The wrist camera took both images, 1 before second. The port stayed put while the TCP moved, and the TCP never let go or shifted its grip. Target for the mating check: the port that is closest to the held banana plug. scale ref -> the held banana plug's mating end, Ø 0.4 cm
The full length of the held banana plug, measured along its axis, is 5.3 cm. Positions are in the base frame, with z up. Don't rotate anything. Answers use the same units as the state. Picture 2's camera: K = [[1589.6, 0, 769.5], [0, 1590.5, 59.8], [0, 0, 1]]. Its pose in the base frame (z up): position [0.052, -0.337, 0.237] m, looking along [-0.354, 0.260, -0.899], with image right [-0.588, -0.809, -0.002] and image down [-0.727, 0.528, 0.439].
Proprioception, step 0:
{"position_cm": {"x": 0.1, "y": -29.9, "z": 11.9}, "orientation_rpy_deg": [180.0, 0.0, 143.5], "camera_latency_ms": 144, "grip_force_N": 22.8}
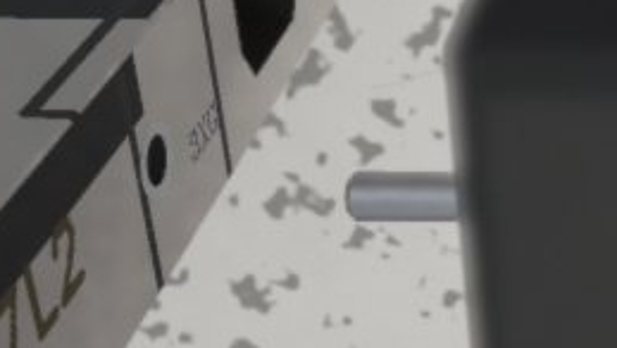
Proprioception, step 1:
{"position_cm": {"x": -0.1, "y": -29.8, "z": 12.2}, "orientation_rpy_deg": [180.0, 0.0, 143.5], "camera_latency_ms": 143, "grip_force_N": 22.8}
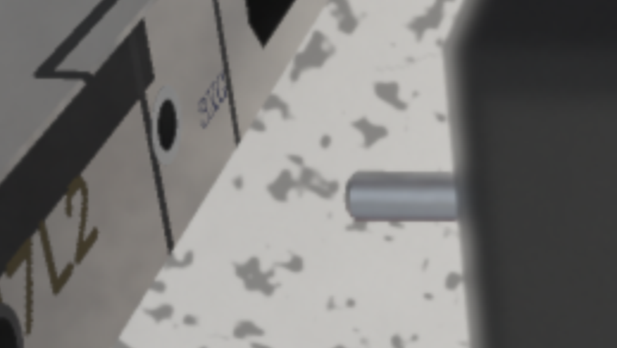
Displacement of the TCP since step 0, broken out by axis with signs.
{"x": -0.2, "y": 0.1, "z": 0.3}
